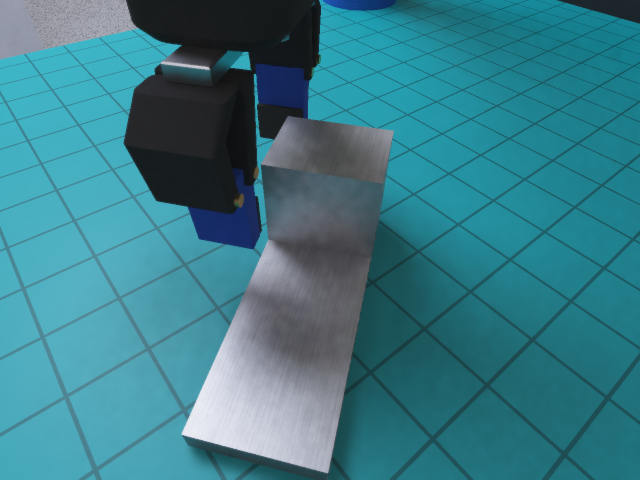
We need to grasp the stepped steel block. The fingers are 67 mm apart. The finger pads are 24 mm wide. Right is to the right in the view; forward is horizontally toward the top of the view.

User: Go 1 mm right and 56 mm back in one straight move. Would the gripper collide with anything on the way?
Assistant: Yes
